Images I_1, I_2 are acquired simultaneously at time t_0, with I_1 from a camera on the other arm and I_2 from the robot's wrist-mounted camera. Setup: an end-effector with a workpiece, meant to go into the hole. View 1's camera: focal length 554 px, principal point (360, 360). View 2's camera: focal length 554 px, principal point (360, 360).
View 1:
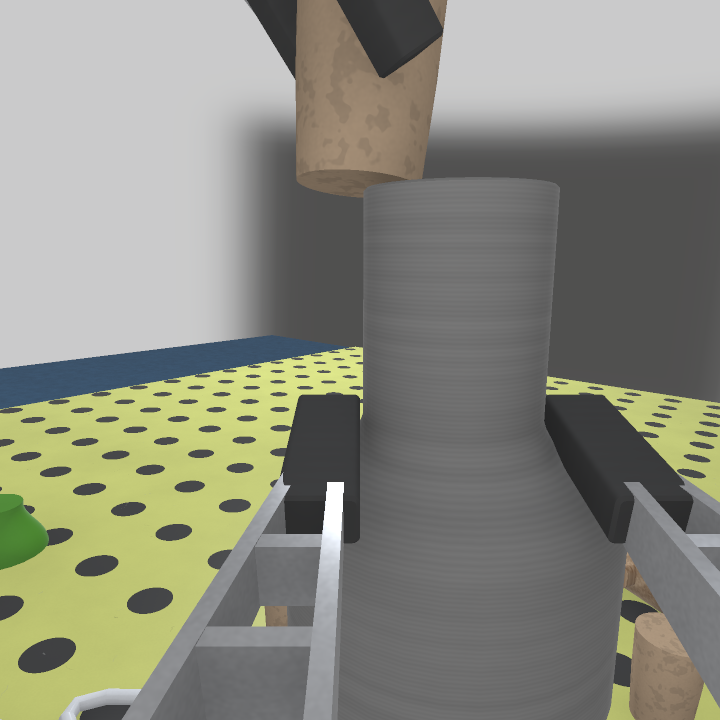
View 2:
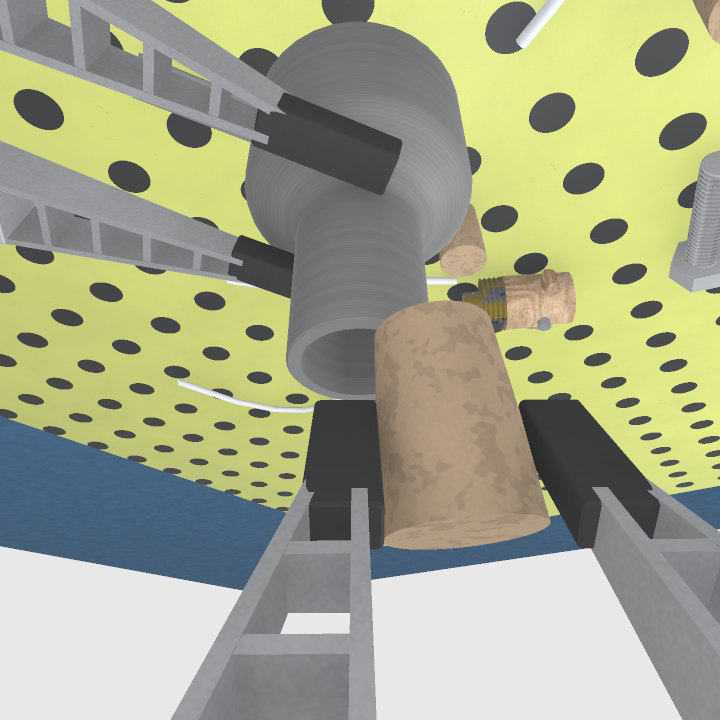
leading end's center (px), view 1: (358, 185)
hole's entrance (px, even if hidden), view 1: (458, 188)
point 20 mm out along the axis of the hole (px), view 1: (463, 58)
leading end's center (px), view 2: (432, 333)
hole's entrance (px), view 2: (360, 364)
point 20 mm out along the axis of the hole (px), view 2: (360, 449)
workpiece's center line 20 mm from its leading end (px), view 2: (448, 430)
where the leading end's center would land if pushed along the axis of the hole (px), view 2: (431, 327)
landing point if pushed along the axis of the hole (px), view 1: (358, 194)
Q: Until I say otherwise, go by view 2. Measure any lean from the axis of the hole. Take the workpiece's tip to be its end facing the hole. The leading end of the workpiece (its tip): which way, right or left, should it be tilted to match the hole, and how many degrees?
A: Right, 4°
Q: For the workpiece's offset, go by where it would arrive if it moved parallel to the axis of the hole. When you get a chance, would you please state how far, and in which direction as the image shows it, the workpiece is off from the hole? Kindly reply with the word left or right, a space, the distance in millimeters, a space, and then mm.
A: right 15.1 mm
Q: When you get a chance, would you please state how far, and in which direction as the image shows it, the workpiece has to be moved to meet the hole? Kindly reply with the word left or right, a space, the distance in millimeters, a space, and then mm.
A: left 15.1 mm
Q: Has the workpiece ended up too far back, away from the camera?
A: No
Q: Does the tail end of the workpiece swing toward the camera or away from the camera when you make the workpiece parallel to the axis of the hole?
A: toward
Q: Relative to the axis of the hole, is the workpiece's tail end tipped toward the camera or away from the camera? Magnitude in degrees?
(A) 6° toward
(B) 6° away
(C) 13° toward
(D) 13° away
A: B
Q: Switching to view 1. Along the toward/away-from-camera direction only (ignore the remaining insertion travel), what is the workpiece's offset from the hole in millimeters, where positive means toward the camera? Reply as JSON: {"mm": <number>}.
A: {"mm": -8.0}
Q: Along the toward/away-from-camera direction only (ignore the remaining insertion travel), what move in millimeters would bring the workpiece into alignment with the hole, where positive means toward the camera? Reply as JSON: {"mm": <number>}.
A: {"mm": 8.0}
